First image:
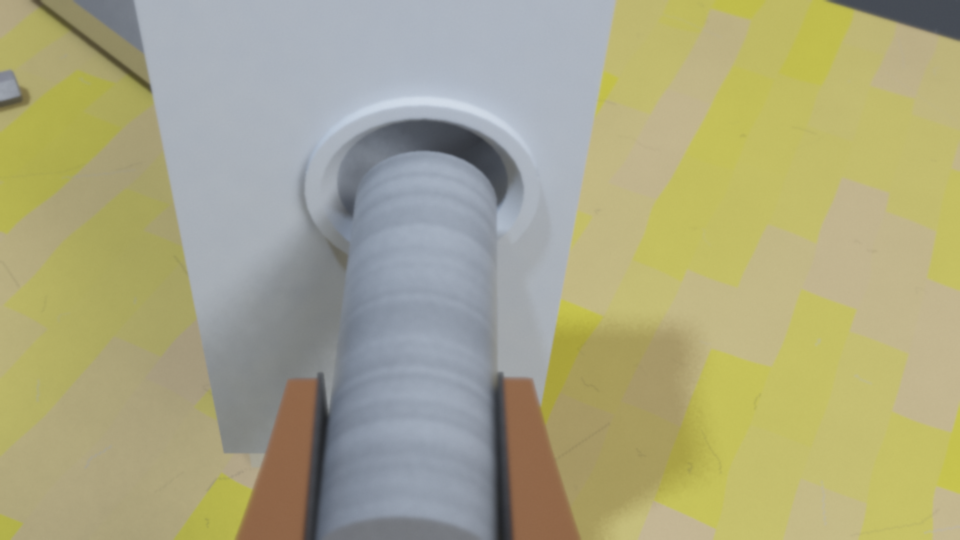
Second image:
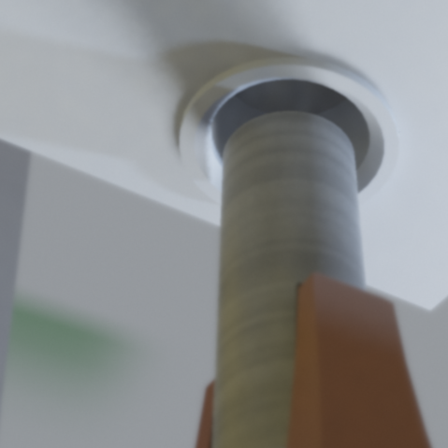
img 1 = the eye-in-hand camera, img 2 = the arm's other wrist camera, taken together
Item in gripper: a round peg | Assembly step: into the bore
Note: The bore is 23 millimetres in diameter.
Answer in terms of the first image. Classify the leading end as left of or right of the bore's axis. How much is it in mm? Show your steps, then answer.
Leading end at (426, 205), bore at (422, 196)
Gap along the axis ≈ 1.8 mm
Pushed straight in, it lands at (426, 195)
Its miss has a component of 3.5 px right
Scale that way ≈ 7.53 px/mm
Offset = 3.5 / 7.53 = 0.5 mm
=> Right, 0.5 mm
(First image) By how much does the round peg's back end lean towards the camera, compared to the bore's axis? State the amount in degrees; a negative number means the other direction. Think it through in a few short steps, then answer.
If it were straight, the round peg would be seen about 45° from end-on
It's seen about 44° from end-on
Its back end leans 45 - 44 = 1° closer to the camera, so its leading end points farther from the camera
=> +1
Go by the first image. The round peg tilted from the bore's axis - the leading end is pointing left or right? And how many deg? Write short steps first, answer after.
Leading end at (426, 205)
30 mm back along its center line: (415, 388)
If it were straight, that would be at (425, 390)
The difference has a component of 10.3 px left
At about 8.83 px/mm, that's 10.3 / 8.83 = 1.2 mm
Its back end leans asin(1.2 / 30) = 2° that way, so its leading end points right
=> Right, 2°
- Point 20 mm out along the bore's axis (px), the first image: (422, 311)
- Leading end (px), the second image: (288, 161)
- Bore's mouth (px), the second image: (290, 150)
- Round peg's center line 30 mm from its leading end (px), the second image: (293, 331)
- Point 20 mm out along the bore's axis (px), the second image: (287, 258)
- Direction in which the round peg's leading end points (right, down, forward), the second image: [-0.07, -0.73, 0.68]
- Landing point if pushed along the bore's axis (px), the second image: (289, 152)
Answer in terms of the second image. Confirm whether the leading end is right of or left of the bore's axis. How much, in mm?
Left, 0.1 mm
